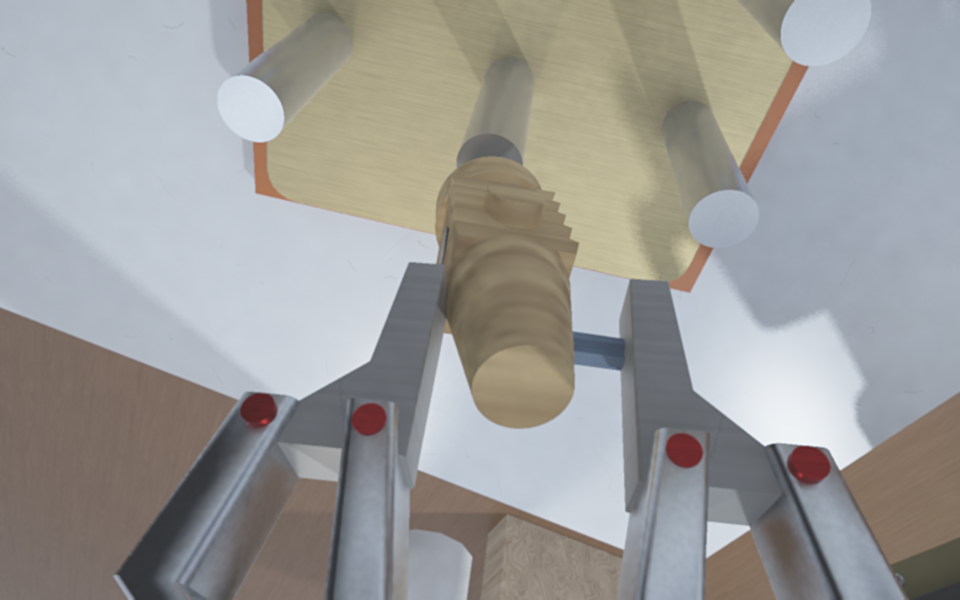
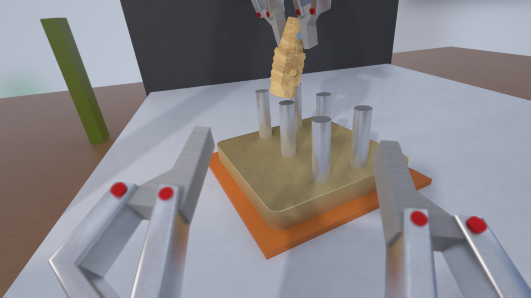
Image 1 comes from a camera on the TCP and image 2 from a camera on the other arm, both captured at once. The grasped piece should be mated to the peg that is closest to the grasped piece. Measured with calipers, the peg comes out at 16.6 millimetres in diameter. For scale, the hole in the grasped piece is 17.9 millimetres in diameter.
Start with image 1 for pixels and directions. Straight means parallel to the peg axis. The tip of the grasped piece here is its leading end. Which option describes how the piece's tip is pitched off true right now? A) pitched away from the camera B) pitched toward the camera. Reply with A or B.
A
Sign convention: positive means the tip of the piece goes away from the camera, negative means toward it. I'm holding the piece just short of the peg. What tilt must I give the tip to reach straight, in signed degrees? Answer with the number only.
-11
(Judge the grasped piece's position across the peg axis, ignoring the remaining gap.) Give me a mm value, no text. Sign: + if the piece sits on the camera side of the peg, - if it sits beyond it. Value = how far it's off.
-5.5
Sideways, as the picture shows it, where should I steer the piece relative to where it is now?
Further left
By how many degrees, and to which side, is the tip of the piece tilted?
8° to the left
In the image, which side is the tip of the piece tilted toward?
Left
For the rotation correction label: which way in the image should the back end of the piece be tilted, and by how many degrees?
Left, 8°
